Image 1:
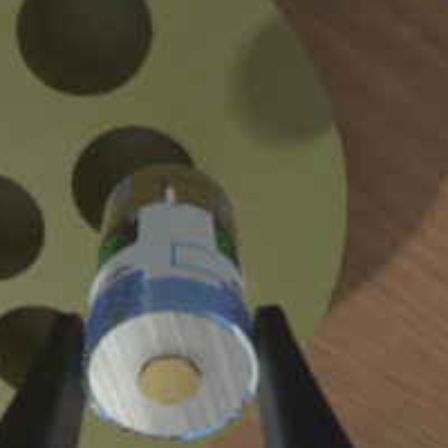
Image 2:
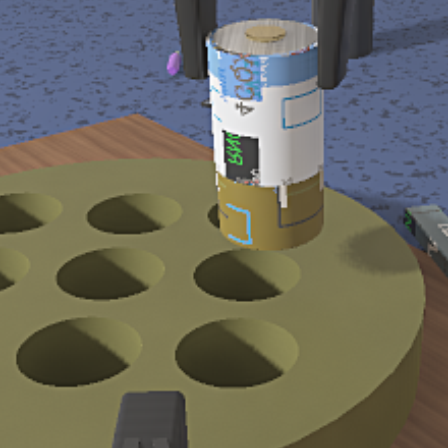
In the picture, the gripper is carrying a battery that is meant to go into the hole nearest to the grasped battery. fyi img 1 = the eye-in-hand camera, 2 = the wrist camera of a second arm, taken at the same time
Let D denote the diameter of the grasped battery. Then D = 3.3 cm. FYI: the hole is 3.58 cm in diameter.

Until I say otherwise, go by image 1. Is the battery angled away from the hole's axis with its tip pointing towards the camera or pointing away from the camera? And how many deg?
Towards, 4°
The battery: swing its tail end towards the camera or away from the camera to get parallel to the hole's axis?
Towards
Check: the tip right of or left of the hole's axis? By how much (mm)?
Right, 10 mm
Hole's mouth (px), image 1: (134, 187)
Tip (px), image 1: (168, 222)
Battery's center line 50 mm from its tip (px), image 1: (169, 342)
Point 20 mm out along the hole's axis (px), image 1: (131, 215)
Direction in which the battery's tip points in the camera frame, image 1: [0.04, -0.60, 0.80]
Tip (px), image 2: (271, 224)
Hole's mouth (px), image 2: (247, 273)
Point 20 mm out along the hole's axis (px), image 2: (245, 219)
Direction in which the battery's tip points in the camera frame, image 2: [0.01, 0.83, 0.56]
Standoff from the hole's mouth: 20 mm
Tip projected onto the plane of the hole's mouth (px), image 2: (272, 280)
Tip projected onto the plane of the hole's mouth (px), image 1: (169, 192)
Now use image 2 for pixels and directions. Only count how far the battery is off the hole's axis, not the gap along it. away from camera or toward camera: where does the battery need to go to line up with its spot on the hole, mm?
away from camera, 5 mm
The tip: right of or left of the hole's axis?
Right
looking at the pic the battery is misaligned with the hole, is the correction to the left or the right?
to the left
